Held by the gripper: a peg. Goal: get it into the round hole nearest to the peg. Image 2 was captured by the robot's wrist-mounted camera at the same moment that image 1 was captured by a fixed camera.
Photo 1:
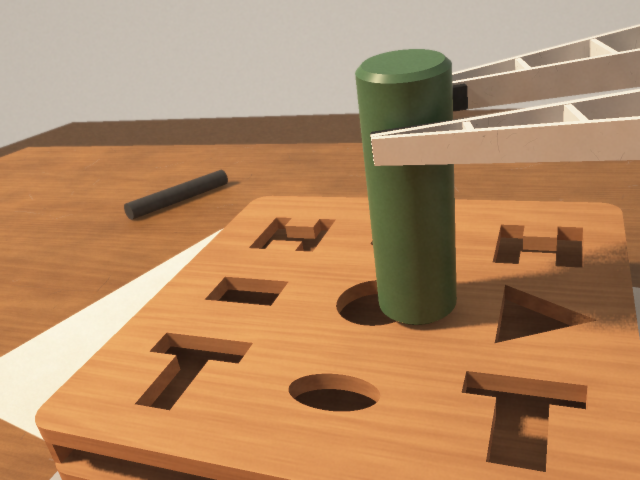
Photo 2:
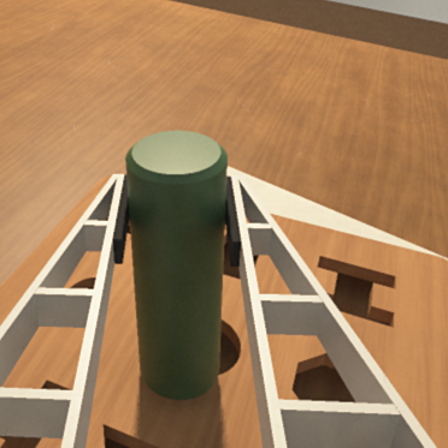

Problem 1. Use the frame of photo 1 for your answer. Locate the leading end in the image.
(417, 303)
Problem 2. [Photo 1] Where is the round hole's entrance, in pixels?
(376, 301)
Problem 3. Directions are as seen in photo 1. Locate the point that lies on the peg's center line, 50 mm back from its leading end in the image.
(410, 188)
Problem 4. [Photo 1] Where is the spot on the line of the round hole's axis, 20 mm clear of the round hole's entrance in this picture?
(371, 258)
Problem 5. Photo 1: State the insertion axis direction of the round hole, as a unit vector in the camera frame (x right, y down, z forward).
[0.14, 0.88, 0.45]
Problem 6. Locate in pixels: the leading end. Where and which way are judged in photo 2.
(179, 368)
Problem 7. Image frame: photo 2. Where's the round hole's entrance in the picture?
(199, 342)
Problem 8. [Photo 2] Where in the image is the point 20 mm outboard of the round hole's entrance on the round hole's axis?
(203, 306)
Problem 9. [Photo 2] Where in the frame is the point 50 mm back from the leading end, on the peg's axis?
(177, 267)
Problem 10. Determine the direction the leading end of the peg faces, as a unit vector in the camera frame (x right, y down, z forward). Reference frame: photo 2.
[0.05, 0.86, 0.51]
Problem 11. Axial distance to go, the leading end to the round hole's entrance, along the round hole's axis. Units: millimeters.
2.5 mm
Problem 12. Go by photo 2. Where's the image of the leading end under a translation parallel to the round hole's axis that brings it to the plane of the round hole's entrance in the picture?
(178, 373)
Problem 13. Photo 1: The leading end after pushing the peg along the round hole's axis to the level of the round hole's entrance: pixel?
(418, 308)
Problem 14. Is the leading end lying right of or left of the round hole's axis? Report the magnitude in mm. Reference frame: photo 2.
left, 6.6 mm
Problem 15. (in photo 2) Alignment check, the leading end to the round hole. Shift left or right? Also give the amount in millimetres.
right, 6.6 mm
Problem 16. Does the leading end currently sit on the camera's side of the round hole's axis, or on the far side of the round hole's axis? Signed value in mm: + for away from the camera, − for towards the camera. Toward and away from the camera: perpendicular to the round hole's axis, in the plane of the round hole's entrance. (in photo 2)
-16.2
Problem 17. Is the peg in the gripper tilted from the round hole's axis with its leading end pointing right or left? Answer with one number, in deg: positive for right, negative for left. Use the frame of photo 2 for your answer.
4
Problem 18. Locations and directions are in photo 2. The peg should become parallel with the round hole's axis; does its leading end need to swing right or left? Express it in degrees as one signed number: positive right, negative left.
-4
